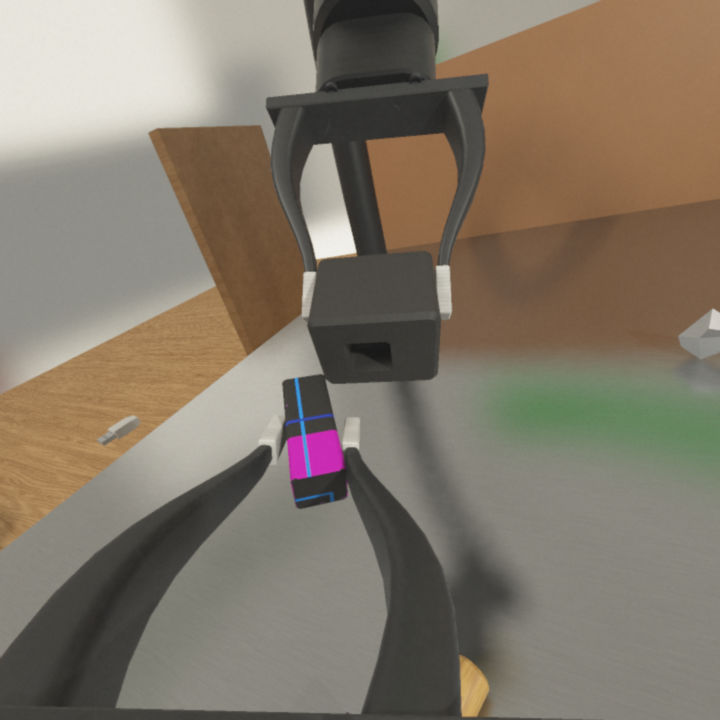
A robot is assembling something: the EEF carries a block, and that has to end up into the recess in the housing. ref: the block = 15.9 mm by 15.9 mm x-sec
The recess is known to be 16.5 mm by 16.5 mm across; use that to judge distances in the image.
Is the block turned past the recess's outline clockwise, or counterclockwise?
clockwise
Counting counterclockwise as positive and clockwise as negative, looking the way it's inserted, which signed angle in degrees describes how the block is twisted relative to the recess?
-8°
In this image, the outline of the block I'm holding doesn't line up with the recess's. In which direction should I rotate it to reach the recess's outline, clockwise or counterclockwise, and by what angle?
Counterclockwise, 8°.
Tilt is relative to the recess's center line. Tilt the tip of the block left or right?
Right
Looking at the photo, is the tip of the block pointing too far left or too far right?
It's pointing too far left.
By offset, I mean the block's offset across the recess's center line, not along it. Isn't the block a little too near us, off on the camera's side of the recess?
No
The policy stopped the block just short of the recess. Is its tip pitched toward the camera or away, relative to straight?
Its tip is pitched away from the camera.
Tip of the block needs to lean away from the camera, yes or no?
No
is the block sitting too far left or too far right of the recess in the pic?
too far left
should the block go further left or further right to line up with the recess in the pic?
further right
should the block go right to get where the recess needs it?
yes
